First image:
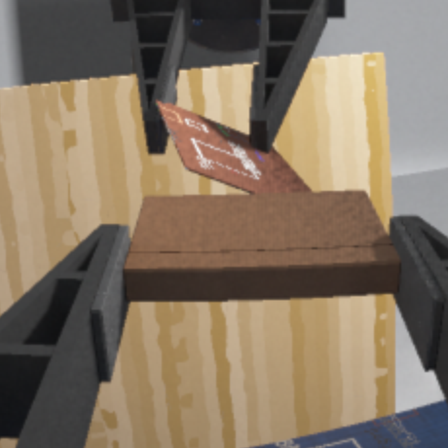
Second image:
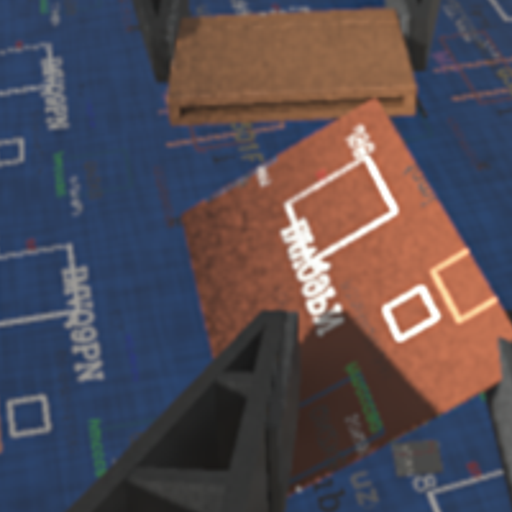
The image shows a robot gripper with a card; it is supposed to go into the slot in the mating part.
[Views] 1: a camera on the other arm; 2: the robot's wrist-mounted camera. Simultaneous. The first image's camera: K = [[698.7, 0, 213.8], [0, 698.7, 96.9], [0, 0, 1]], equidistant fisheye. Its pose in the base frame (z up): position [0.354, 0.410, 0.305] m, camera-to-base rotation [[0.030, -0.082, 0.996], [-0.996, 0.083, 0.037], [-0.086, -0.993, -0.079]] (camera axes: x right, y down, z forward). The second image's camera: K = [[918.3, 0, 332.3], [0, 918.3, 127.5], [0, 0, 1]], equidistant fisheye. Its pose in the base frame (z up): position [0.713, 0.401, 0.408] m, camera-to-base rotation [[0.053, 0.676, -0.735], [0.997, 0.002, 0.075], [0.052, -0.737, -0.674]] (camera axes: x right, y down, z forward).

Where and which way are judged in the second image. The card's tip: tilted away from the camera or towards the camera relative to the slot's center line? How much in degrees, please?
away, 0.7°
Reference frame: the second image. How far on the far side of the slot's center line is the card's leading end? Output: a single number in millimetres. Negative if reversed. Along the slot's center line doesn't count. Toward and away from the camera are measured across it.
+4
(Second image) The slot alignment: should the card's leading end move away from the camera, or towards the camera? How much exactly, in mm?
towards, 4 mm
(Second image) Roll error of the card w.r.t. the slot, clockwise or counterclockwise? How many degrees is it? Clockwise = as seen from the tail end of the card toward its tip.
counterclockwise, 26.6°
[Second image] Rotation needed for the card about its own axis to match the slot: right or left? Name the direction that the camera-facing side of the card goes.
right
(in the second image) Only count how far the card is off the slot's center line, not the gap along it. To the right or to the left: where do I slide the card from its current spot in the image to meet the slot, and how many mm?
To the right, 4 mm
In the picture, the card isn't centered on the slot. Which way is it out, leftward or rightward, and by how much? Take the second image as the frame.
Leftward, 4 mm
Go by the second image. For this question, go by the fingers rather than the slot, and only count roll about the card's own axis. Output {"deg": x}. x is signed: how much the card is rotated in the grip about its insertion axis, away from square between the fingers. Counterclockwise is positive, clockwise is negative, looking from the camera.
{"deg": 26.7}
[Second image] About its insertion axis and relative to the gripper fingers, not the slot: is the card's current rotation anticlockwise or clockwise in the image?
anticlockwise
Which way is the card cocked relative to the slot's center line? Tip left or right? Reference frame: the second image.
left
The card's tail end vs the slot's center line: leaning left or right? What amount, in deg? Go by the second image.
right, 11.7°
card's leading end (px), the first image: (267, 198)
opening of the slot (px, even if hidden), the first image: (255, 207)
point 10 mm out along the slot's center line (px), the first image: (254, 194)
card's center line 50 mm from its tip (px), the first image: (232, 148)
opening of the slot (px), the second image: (292, 106)
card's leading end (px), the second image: (277, 157)
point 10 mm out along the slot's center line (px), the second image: (293, 129)
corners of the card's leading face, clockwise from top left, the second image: (185, 210), (370, 99), (371, 102), (187, 213)
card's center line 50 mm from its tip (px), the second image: (333, 299)
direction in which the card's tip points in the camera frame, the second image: [-0.26, -0.52, 0.81]
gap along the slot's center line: 16 mm
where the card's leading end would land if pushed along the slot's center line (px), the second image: (276, 120)
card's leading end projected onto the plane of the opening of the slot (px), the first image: (270, 219)
